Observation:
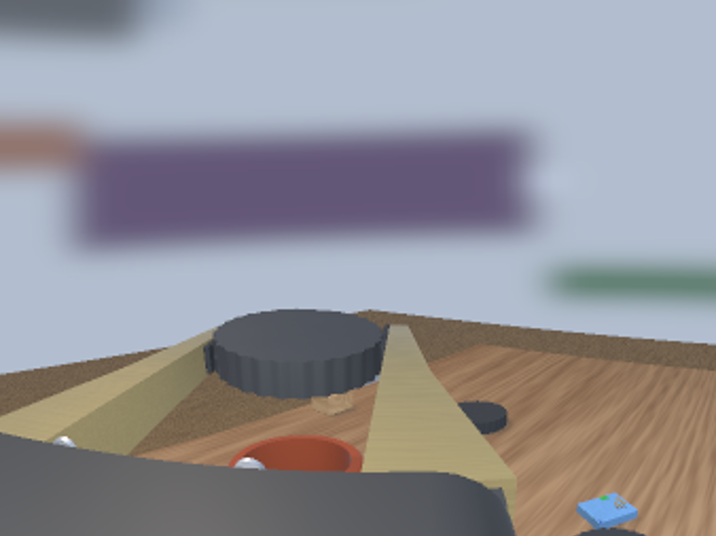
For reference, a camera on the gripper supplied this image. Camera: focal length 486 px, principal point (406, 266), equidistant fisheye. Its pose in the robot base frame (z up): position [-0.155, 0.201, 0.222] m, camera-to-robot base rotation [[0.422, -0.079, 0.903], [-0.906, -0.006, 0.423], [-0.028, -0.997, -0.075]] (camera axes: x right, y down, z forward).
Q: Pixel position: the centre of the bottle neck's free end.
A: (295, 461)
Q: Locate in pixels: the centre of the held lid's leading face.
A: (298, 363)
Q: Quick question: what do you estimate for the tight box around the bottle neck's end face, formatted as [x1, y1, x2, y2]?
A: [230, 435, 360, 493]
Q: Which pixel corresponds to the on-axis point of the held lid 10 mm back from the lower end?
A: (298, 336)
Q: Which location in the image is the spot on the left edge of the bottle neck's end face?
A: (229, 464)
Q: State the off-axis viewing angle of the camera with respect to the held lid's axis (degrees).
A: 69
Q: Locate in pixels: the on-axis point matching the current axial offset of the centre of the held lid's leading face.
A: (285, 362)
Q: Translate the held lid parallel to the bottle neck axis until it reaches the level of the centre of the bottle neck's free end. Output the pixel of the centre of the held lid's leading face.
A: (308, 462)
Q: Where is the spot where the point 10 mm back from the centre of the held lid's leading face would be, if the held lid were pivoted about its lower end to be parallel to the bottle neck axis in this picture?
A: (297, 335)
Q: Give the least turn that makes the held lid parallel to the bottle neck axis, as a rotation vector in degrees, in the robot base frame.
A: [-6, 4, 0]
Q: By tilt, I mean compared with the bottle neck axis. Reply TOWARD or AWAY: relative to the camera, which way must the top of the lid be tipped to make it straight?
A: AWAY
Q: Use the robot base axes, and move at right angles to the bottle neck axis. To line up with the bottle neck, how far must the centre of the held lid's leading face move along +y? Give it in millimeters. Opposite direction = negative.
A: 5.4
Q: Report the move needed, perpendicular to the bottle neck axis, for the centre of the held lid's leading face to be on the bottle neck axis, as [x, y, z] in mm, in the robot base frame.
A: [-1.1, 5.4, 0.0]
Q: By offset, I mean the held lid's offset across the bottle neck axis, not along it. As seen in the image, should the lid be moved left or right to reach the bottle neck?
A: Left
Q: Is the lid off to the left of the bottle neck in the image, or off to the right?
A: It's off to the right.
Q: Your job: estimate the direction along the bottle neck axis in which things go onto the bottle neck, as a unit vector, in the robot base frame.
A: [0.00, 0.00, -1.00]
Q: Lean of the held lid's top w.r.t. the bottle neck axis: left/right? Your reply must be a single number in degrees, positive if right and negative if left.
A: 2
